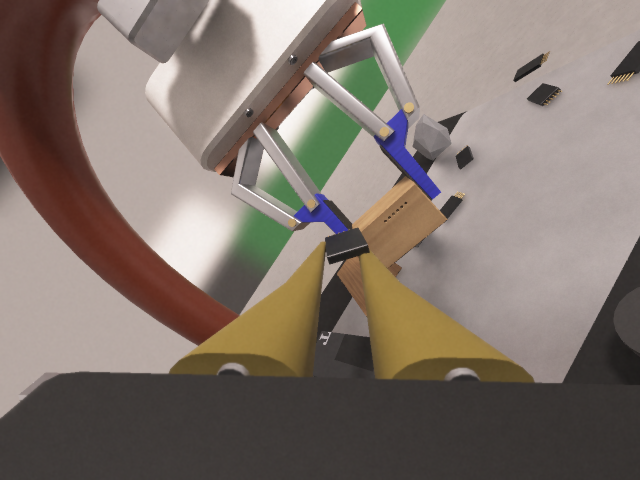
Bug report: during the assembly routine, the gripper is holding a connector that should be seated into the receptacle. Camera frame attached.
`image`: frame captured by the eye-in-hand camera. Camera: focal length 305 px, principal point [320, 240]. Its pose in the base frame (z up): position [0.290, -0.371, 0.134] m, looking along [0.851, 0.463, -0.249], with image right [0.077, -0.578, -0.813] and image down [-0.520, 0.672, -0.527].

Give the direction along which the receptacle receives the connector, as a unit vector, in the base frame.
[0.98, 0.17, -0.10]
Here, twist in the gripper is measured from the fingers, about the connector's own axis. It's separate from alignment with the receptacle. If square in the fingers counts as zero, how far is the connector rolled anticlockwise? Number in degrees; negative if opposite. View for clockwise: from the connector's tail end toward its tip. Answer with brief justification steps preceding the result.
Across its tip, its midline runs from [328, 236] to [354, 228]
Square in the fingers, that would run from [327, 233] to [355, 232]
So it's rolled about 16° anticlockwise
So: 16
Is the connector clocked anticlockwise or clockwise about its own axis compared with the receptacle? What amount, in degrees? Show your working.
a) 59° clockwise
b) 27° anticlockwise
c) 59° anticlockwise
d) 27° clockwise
Across its tip, its midline runs from [328, 236] to [354, 228]
Matched to the receptacle, that would run from [331, 242] to [351, 223]
So it's rolled about 27° clockwise
So: d
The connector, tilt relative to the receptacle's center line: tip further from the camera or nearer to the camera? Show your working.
If it were straight, the connector would be seen about 18° from end-on
It's seen about 15° from end-on
Its tail end leans 18 - 15 = 3° nearer to the camera, so its tip points further from the camera
So: Further
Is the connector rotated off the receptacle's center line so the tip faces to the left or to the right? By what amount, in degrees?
Left, 5°
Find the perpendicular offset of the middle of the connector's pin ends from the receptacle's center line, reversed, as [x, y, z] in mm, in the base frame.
[2.4, -22.8, -15.2]
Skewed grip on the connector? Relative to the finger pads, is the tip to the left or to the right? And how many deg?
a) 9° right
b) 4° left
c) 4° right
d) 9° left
b
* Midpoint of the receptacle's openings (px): [395, 212]
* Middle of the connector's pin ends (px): [341, 232]
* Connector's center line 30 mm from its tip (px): [347, 252]
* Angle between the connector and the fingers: 6°
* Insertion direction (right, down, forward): [0.06, -0.34, 0.94]
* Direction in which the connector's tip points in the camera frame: [-0.01, -0.28, 0.96]
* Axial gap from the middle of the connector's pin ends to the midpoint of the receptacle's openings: 3.3 mm
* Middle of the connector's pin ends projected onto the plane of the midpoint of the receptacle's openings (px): [341, 230]
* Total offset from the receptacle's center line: 27.4 mm
